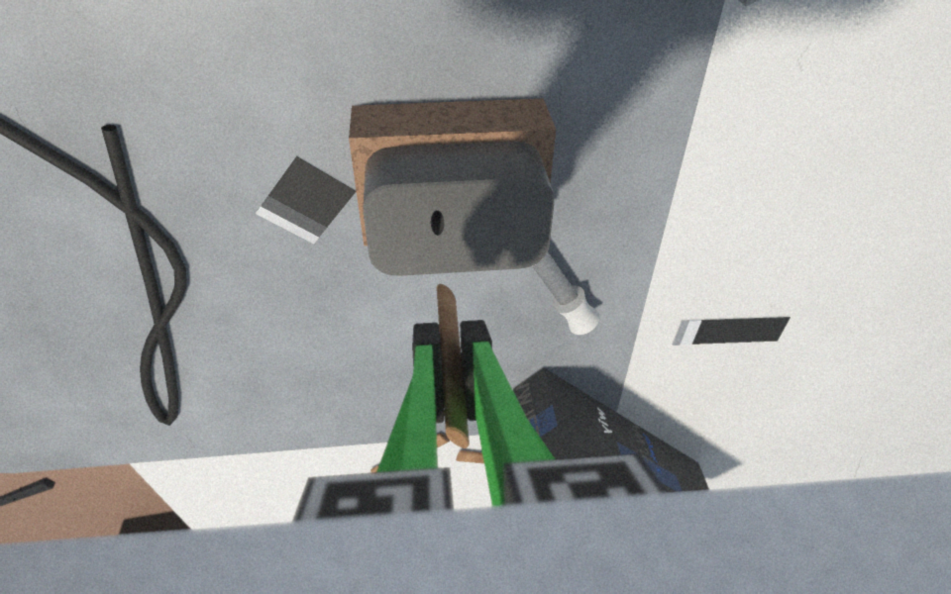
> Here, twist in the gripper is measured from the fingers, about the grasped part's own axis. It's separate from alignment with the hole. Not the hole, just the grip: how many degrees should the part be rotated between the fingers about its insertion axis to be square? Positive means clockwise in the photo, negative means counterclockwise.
27°
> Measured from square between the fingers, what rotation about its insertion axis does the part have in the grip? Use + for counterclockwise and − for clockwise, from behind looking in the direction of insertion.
27°
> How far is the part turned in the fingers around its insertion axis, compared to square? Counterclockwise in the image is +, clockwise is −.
27°
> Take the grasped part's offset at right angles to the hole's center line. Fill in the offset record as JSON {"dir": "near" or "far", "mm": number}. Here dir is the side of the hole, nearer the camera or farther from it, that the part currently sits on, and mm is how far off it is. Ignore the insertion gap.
{"dir": "far", "mm": 9}
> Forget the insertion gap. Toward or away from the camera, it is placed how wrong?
Too far away from the camera
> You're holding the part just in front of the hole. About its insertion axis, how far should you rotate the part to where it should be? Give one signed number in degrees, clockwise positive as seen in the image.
+27°
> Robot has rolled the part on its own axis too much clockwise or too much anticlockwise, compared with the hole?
anticlockwise
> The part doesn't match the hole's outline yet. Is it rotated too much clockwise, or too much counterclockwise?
It's rotated too much counterclockwise.
